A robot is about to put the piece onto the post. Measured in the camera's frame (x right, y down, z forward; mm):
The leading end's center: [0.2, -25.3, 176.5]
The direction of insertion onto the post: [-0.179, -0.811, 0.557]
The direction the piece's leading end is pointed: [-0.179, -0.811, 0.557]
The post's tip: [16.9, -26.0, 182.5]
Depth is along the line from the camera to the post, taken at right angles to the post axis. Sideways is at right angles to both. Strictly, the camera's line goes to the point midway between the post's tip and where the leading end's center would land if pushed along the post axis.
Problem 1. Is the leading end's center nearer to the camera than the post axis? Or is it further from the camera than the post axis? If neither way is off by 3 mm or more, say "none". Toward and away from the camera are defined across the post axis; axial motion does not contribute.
nearer
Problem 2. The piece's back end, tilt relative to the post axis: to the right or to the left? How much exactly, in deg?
0°
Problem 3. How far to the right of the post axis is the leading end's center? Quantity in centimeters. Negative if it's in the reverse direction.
-1.57
